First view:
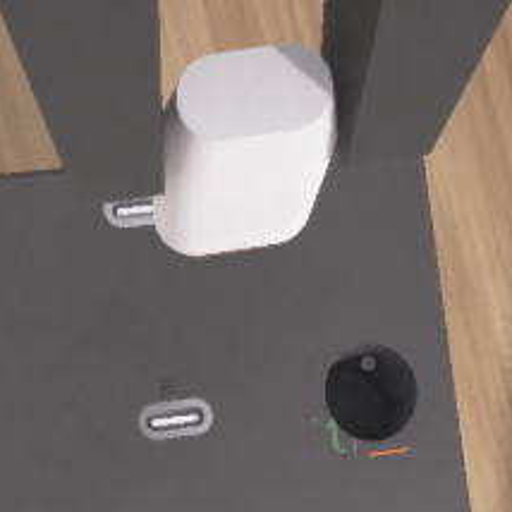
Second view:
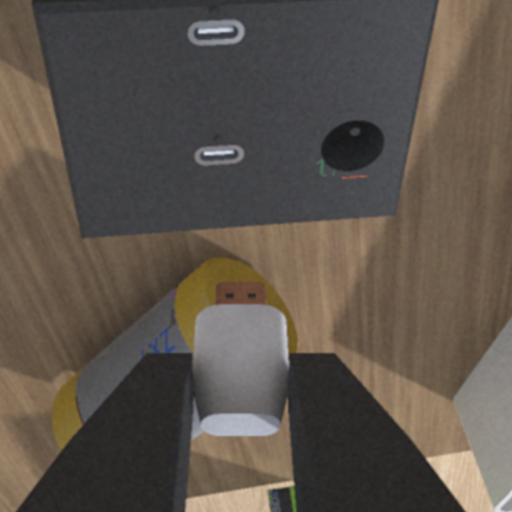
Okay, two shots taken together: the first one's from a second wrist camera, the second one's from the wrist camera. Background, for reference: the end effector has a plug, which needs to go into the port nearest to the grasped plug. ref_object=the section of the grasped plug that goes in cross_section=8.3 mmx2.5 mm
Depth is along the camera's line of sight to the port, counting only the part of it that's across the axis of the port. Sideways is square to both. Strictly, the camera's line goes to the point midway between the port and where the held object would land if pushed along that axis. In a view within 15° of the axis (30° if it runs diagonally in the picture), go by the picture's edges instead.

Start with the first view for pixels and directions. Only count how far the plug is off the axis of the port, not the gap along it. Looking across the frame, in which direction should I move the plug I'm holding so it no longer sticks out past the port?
To the right.
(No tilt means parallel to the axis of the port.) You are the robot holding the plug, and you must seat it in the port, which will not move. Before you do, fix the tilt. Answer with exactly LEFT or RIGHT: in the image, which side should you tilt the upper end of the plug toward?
RIGHT
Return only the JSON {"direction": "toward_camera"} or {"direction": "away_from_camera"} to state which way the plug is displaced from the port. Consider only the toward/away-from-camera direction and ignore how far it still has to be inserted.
{"direction": "away_from_camera"}
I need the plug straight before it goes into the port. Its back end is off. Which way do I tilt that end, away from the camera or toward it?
Away from the camera.
